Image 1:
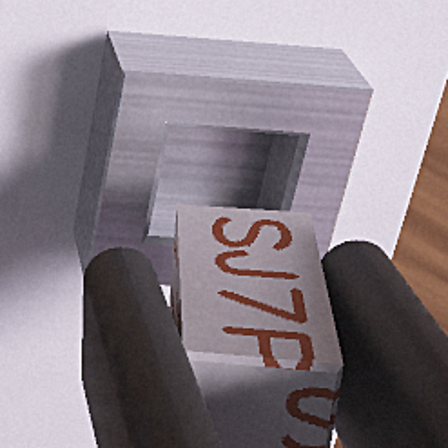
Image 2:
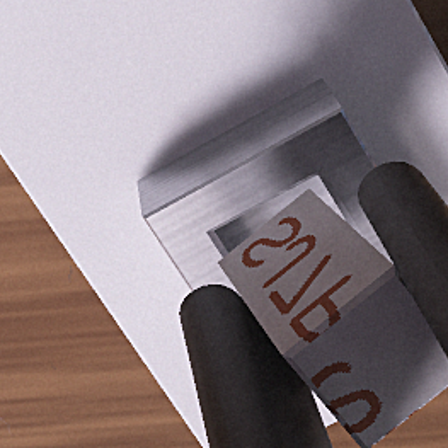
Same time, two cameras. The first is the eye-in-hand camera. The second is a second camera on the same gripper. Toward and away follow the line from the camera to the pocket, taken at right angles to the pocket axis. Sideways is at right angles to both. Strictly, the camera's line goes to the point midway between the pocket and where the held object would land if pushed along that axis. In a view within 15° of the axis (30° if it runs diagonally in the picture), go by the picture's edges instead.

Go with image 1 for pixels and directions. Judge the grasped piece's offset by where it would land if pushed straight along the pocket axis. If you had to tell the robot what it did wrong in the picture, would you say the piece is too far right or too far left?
I'd say it's too far left.
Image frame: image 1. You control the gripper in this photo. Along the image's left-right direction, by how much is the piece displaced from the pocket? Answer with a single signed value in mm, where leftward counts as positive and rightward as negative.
+1.9 mm
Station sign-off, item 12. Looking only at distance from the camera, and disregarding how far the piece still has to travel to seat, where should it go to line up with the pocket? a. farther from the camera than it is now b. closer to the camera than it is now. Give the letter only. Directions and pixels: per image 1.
b
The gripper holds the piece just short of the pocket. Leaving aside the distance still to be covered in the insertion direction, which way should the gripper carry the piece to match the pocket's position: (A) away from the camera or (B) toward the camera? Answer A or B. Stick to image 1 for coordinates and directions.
B
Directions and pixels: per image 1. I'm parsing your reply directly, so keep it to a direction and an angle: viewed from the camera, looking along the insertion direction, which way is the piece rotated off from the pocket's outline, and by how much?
counterclockwise 7°
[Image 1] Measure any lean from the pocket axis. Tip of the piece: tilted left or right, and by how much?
Right by 10°
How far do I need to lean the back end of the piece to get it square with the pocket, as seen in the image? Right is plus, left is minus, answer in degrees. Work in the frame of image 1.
10°
